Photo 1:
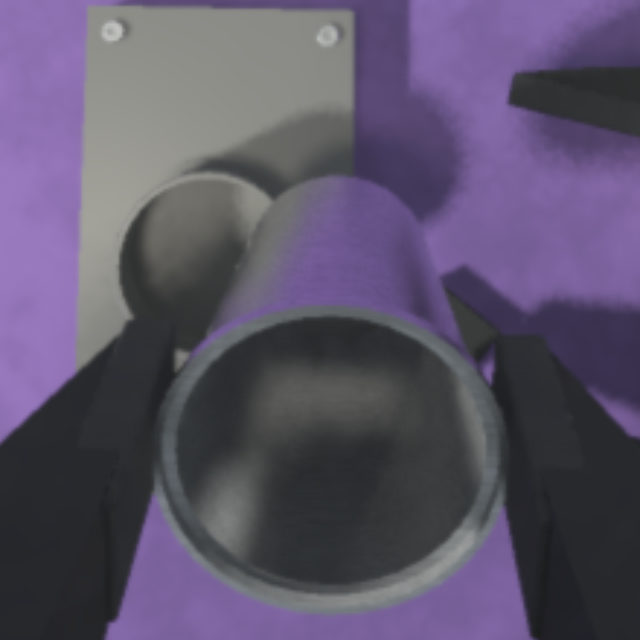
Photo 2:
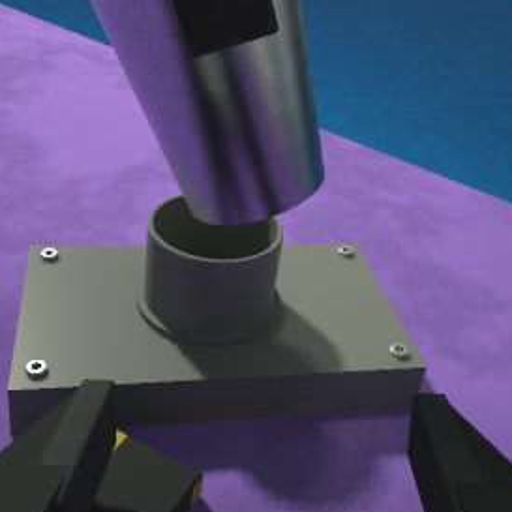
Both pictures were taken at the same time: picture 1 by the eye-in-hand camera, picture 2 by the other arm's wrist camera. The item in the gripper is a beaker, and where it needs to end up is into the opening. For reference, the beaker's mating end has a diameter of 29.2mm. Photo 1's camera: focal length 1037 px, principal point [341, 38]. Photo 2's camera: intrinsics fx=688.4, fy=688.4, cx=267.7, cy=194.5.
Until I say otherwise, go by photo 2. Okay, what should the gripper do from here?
Swing the beaker's tail end 22° right, pivoting on its leading end. Move the beaker 8.1 mm left and 20.7 mm away from the camera. Then guide it straight in.
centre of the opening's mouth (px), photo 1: [206, 265]
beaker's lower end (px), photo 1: [338, 259]
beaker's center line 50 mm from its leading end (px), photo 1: [330, 456]
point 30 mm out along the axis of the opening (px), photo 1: [201, 286]
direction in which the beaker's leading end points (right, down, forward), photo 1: [0.01, -0.26, 0.97]
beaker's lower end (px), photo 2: [256, 187]
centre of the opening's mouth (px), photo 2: [216, 223]
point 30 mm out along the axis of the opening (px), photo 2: [228, 112]
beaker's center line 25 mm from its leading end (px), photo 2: [222, 75]
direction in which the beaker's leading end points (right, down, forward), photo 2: [0.25, 0.86, 0.44]
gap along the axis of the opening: 22.4 mm
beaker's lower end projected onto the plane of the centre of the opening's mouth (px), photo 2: [244, 275]
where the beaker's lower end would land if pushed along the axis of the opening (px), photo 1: [326, 246]
